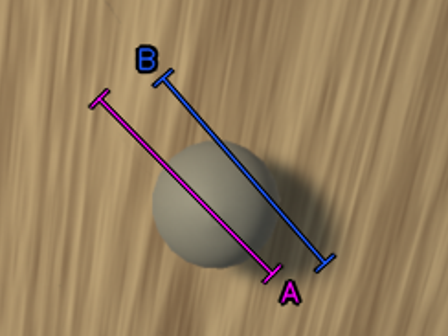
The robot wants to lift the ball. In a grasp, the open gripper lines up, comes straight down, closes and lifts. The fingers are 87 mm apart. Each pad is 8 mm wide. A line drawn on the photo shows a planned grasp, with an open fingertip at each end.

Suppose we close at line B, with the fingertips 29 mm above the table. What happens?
It slips out as the fingers close.
